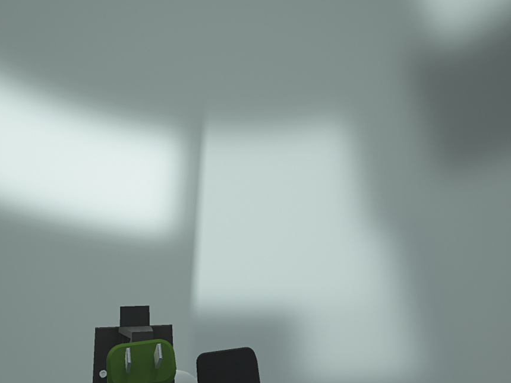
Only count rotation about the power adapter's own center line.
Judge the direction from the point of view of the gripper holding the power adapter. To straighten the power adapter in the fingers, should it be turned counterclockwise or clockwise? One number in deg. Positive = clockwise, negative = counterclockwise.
-5
